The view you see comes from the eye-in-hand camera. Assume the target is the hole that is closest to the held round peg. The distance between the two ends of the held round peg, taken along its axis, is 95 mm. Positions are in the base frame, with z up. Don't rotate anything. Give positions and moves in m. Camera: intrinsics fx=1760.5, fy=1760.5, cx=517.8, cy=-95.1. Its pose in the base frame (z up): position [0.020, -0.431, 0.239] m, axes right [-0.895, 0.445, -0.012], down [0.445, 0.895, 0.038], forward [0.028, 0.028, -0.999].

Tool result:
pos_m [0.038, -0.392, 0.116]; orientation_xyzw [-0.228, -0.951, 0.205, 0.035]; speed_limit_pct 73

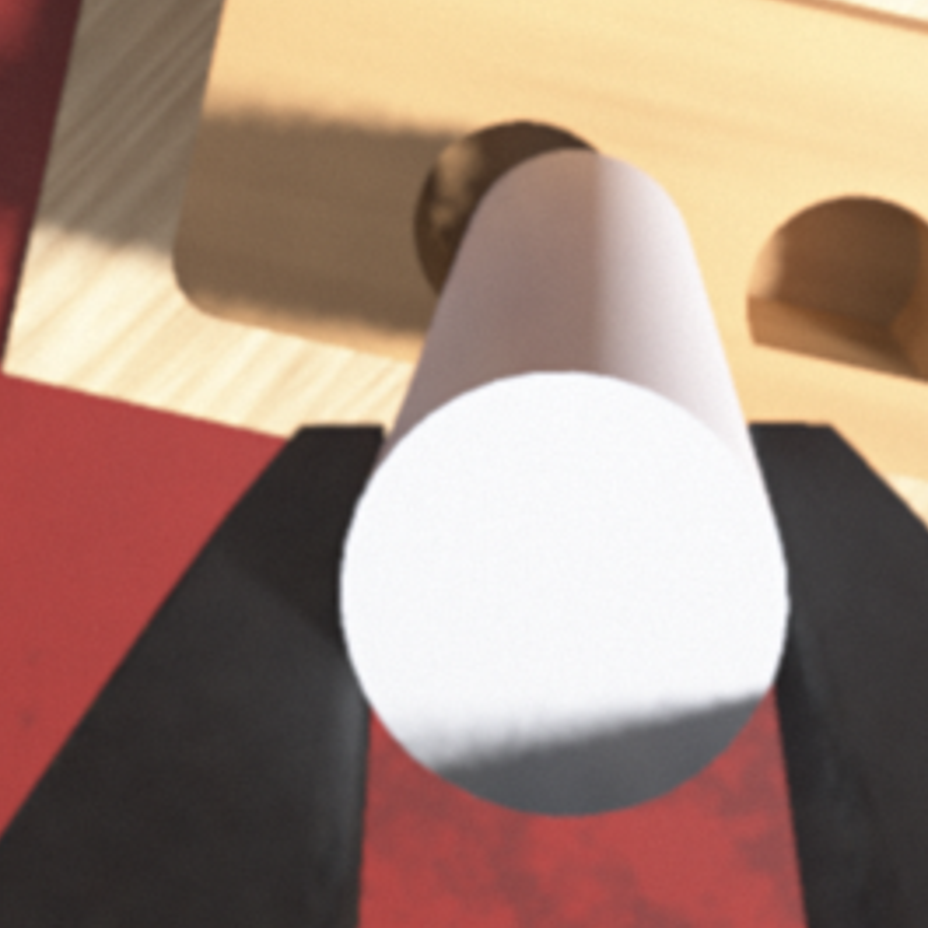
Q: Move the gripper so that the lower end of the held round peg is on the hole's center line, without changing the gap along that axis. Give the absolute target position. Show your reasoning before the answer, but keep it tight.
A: Now at [0.038, -0.392, 0.116]
Move by [0.005, -0.005, 0.000]
x: 0.038 + 0.005 = 0.043
y: -0.392 - 0.005 = -0.397
z: 0.116 + 0.000 = 0.116
Final answer: [0.043, -0.397, 0.116]
